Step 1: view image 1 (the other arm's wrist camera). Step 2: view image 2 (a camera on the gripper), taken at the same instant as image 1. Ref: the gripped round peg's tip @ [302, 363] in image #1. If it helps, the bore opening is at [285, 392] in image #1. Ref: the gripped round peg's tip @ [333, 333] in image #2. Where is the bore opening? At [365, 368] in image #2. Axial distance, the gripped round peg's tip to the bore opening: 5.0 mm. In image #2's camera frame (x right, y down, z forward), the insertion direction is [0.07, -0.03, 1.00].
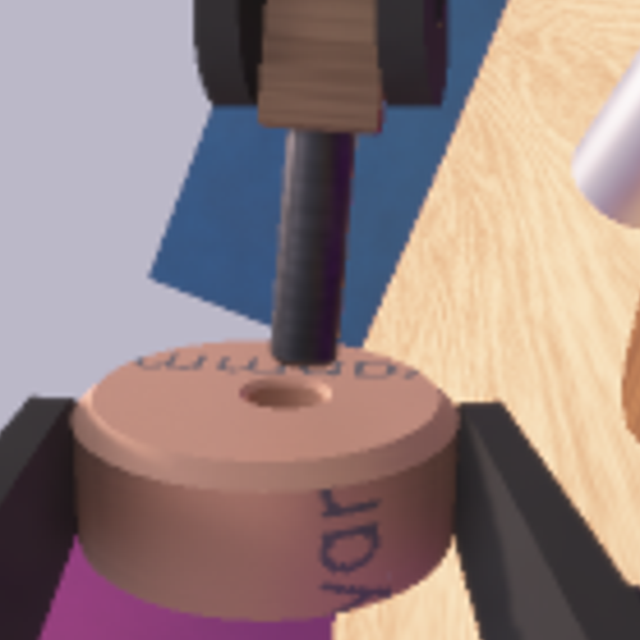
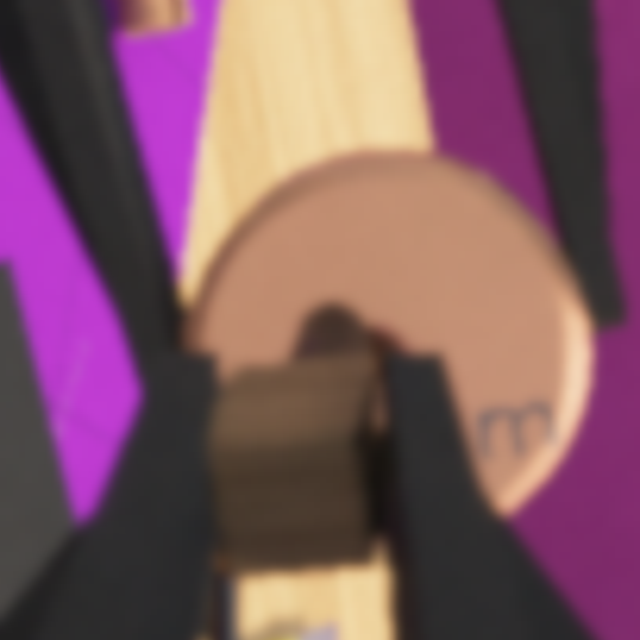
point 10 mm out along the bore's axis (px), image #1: [285, 302]
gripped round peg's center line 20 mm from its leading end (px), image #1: [319, 167]
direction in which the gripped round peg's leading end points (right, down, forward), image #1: [-0.08, 0.99, 0.07]
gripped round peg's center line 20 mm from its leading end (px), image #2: [315, 406]
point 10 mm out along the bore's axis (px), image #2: [363, 389]
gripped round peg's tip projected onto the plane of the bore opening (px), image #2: [335, 325]
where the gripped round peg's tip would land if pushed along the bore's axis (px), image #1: [302, 409]
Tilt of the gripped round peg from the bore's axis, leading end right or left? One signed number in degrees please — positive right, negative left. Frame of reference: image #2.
2
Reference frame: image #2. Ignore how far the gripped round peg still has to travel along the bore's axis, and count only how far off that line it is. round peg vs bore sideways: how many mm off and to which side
3 mm, left
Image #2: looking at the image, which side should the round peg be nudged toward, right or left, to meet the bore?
right
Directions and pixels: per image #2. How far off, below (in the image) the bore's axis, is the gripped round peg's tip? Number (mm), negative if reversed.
-4
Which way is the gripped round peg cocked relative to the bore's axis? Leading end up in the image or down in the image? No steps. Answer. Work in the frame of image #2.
up
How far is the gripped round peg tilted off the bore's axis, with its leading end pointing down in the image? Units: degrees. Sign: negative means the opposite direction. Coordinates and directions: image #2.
-8
